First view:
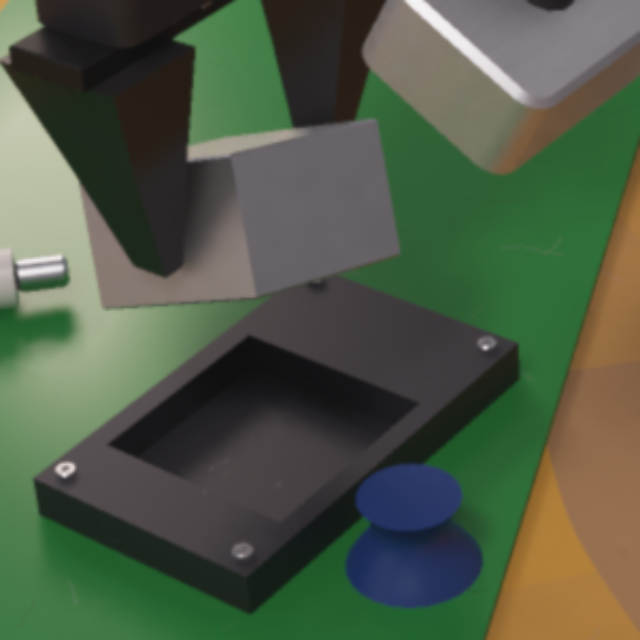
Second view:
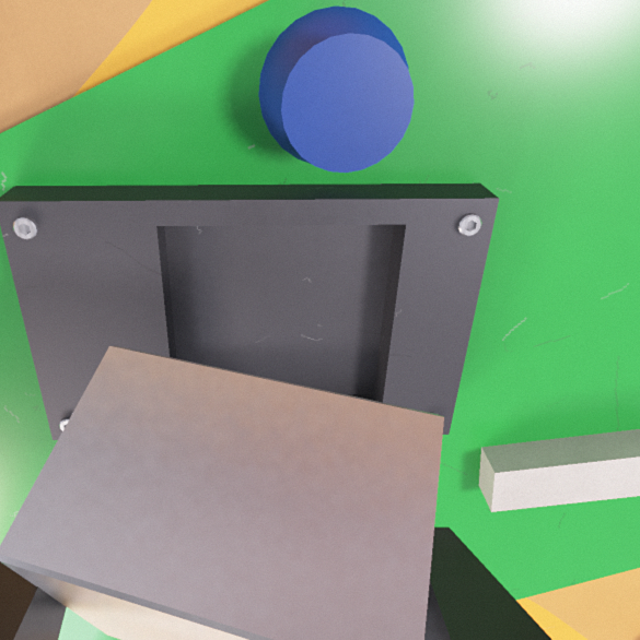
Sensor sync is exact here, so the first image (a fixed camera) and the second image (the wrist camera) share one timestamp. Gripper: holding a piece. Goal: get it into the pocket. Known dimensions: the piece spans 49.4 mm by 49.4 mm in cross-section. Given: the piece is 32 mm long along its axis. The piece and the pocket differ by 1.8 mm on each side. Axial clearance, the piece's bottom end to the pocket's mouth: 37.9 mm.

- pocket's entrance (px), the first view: [263, 423]
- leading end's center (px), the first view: [252, 283]
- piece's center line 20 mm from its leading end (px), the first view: [236, 197]
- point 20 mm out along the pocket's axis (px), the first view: [256, 355]
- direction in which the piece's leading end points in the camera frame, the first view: [0.18, 0.98, 0.08]
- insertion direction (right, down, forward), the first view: [0.08, 0.85, 0.53]
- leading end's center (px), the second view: [273, 450]
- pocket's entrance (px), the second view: [280, 331]
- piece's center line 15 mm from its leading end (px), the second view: [249, 534]
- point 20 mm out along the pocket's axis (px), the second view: [284, 382]
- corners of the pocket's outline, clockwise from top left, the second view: [156, 226], [406, 224], [380, 417], [175, 420]
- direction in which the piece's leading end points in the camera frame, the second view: [0.27, -0.76, 0.60]
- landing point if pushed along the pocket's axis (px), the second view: [267, 337]
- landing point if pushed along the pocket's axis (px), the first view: [266, 415]
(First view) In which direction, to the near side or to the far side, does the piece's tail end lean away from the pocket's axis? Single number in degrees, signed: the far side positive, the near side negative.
27
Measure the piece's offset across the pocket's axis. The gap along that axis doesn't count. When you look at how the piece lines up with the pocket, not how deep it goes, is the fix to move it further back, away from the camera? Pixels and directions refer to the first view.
No
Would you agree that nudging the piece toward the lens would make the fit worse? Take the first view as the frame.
No
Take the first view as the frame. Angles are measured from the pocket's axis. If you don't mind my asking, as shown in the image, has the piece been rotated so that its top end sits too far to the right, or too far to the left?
Its top end sits 4° too far to the left.
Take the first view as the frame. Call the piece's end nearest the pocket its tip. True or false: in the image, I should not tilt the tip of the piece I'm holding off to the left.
False
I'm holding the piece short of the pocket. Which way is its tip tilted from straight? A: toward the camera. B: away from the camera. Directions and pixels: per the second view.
A
